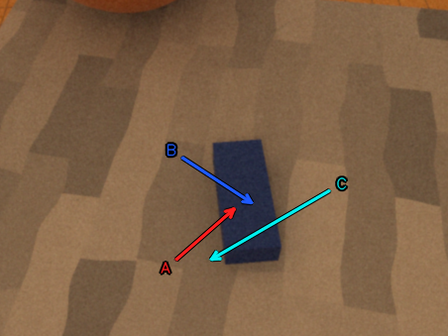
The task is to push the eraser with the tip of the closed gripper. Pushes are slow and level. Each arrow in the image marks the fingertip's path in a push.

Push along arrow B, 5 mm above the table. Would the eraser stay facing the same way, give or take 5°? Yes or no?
No
